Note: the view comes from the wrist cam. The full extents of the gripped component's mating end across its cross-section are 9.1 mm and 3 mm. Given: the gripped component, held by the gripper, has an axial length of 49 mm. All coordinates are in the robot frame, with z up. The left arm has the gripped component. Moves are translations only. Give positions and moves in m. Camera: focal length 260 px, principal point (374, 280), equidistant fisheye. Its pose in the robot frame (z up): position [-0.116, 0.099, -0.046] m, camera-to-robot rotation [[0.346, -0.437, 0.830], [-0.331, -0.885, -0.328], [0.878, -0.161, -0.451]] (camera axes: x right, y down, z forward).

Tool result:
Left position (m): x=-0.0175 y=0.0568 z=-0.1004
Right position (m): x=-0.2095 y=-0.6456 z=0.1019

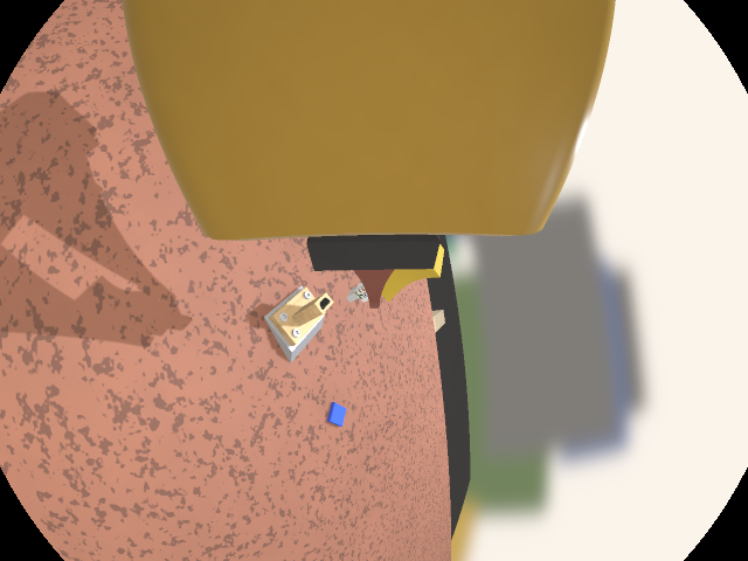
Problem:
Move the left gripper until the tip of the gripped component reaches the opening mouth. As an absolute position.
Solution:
x=-0.0004 y=0.0469 z=-0.1327
